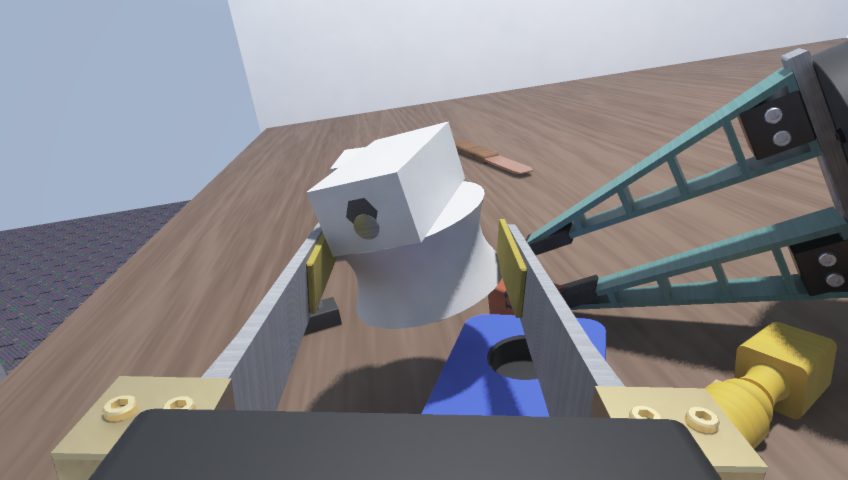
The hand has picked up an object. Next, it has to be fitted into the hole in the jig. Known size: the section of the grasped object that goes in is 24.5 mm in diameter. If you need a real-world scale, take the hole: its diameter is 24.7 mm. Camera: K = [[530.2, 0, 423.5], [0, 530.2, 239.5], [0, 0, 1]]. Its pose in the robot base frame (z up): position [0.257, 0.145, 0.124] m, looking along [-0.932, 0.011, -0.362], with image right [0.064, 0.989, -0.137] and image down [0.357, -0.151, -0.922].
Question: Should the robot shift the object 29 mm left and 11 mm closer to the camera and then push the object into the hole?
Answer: Not yet. That move goes the wrong way. Tilt the object's tail end 9.7 deg right, pivoting on its bottom. Shift the object 29 mm right and 11 mm closer to the camera. Then guide it straight in.
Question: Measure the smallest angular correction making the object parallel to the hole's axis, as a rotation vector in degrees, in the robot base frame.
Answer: [-10, 0, 0]
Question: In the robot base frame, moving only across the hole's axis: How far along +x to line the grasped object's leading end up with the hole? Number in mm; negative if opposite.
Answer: 14
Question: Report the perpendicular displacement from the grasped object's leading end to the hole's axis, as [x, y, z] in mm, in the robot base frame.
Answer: [14.0, 27.3, 0.0]
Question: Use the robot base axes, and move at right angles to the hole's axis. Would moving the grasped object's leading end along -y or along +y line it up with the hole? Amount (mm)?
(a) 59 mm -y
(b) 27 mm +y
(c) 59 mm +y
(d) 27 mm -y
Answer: b
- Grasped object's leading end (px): [437, 306]
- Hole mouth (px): [525, 355]
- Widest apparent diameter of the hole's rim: 73 px
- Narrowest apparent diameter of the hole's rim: 42 px
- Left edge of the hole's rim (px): [489, 359]
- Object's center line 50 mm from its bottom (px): [392, 176]
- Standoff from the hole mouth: 16 mm
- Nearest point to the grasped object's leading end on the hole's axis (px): [522, 314]
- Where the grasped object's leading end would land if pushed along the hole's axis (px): [443, 345]
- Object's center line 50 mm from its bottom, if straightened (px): [417, 170]
